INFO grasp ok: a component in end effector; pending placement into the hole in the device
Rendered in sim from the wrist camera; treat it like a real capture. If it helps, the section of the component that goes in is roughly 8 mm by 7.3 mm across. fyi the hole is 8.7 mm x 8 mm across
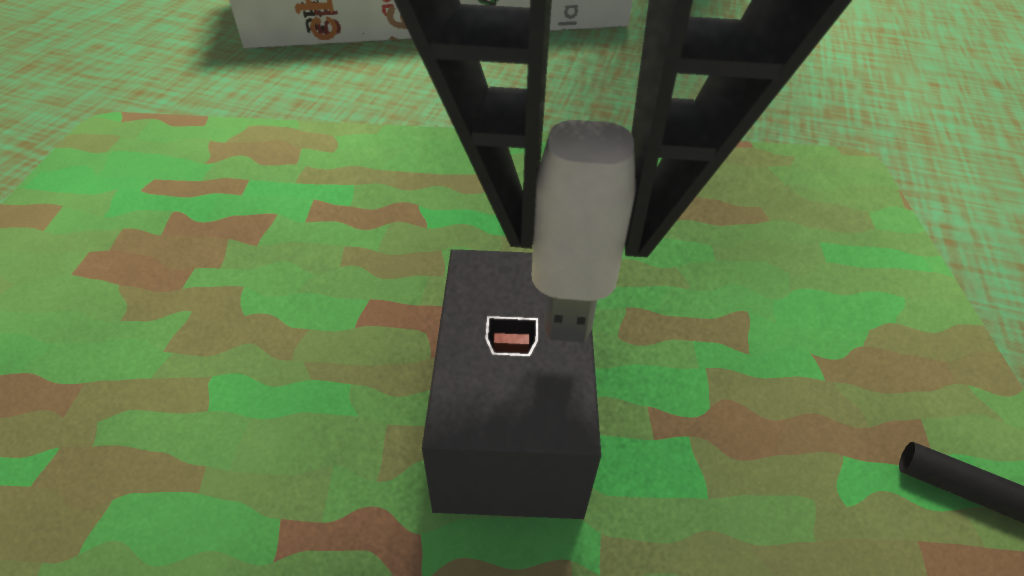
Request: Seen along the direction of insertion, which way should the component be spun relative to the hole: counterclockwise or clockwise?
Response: It should be spun counterclockwise.
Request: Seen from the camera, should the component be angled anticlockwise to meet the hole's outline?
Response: Yes
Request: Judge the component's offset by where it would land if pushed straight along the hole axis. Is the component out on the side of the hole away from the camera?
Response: No
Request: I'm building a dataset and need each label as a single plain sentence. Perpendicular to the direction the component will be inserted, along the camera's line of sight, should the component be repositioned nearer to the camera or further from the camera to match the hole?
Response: It should be repositioned further from the camera.
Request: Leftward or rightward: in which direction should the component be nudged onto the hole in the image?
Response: Leftward
